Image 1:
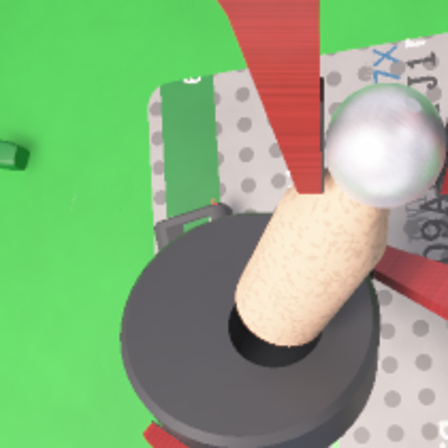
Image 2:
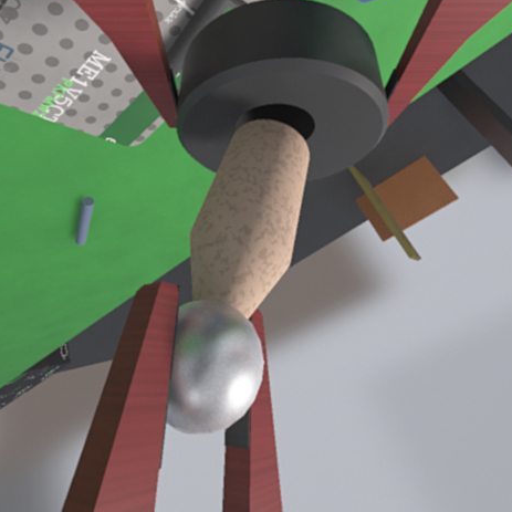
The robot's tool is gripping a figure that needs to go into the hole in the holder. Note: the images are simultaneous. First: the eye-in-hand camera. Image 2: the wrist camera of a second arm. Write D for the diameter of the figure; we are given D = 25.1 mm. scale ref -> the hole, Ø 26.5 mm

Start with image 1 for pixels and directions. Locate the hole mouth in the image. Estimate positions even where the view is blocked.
(276, 323)

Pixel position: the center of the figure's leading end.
(282, 303)

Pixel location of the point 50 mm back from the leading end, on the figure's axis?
(356, 190)

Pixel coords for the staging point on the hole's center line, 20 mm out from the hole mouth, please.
(267, 287)

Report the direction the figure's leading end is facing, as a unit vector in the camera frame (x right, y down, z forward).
[-0.35, 0.44, 0.83]

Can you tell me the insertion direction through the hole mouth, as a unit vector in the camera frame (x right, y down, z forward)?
[0.04, 0.44, 0.90]

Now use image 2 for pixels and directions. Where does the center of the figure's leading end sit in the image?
(269, 152)

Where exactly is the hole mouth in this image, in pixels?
(274, 129)

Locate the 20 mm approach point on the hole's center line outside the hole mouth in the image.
(277, 182)

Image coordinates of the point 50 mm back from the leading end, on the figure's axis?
(224, 296)

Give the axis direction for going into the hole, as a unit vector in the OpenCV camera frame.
[0.00, -0.89, 0.46]

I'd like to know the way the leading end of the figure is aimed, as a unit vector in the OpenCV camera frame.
[0.23, -0.68, 0.70]

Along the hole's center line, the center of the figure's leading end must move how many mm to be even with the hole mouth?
10.1 mm

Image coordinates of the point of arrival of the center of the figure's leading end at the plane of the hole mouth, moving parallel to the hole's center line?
(268, 126)

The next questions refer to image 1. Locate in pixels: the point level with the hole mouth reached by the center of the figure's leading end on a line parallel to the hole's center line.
(285, 319)

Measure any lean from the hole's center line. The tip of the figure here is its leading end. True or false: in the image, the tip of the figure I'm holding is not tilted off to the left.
False

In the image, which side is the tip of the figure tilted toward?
Left

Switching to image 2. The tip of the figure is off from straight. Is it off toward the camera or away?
away

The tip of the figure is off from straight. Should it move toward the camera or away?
toward
